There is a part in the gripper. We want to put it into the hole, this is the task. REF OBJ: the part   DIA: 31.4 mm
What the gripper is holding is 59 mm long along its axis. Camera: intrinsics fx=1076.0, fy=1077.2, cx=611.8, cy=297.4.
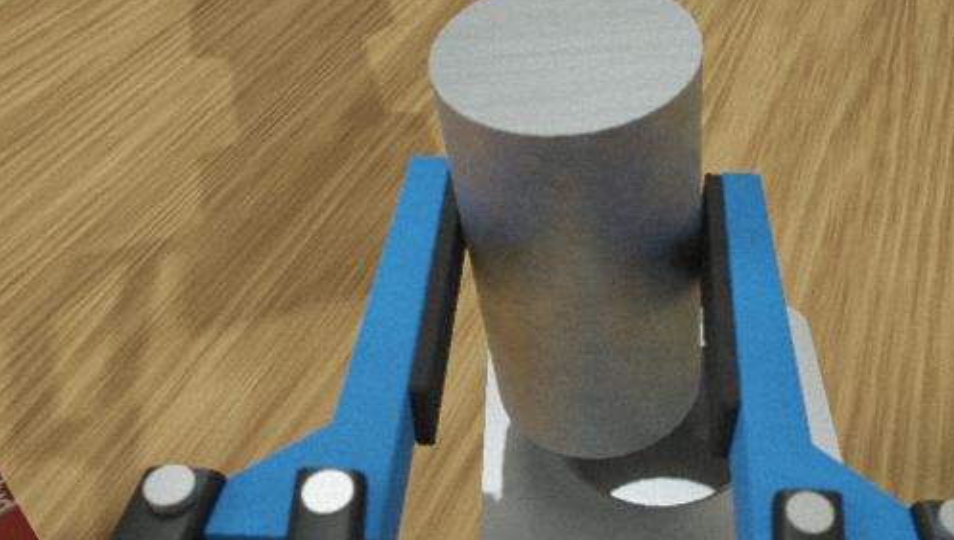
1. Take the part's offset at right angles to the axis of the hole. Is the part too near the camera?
No
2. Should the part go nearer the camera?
Yes
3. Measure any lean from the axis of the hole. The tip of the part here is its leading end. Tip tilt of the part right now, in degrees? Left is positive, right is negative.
-2°
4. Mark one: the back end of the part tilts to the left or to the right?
left
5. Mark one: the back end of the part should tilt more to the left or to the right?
right
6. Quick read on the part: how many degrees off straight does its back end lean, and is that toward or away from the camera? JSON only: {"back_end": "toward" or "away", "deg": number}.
{"back_end": "toward", "deg": 3}
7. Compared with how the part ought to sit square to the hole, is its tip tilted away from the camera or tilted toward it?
Away from the camera
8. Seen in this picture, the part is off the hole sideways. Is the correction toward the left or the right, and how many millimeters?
Toward the right, 9 mm
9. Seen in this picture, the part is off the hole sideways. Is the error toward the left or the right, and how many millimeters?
Toward the left, 9 mm
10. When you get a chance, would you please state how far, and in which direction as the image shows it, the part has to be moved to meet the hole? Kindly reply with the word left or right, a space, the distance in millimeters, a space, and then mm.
right 9 mm
